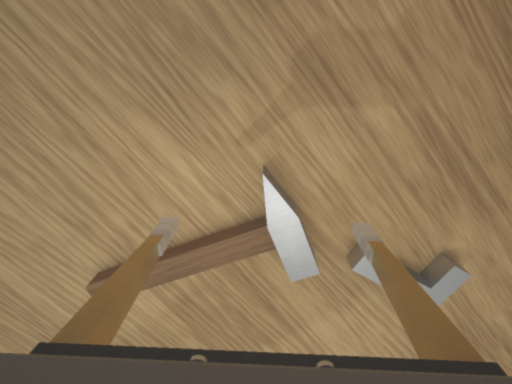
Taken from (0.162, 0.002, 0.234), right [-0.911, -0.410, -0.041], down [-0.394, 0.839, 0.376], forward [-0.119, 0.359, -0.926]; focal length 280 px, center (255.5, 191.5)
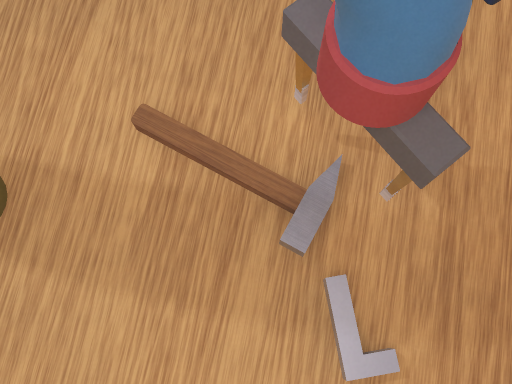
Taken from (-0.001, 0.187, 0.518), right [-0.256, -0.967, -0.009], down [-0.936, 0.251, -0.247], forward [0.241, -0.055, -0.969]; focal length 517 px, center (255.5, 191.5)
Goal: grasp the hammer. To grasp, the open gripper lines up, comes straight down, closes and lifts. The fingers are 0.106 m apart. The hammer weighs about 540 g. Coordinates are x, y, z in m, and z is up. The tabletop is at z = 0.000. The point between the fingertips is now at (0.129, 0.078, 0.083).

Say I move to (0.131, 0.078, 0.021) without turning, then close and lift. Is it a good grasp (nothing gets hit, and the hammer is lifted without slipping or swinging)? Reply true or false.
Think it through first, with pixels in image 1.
Open fingertips: (198, 185) and (328, 188)
Their height above the table: 0.021 m
Way in: clear.
The fingers overlap it by 0.006 m from their tips.
Width at the pads: 0.010 m
Once gripped, the pads press on it about 15° from head-on.
Weight: about 540 g
Center of mass: (275, 235), 0.050 m horizontally from the middle of where it's gripped
That's more twist than the pads can resist.
Answer: false

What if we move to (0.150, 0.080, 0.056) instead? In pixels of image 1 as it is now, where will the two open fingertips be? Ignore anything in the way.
(160, 194) and (313, 197)

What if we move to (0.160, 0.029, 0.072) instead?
(160, 125) and (345, 128)

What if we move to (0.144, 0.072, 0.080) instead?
(160, 202) and (334, 207)

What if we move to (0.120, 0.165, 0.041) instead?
(172, 282) and (294, 287)

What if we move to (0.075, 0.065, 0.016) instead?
(267, 196) and (394, 199)

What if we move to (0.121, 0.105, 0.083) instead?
(177, 259) and (341, 264)

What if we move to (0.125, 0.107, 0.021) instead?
(194, 216) and (318, 219)
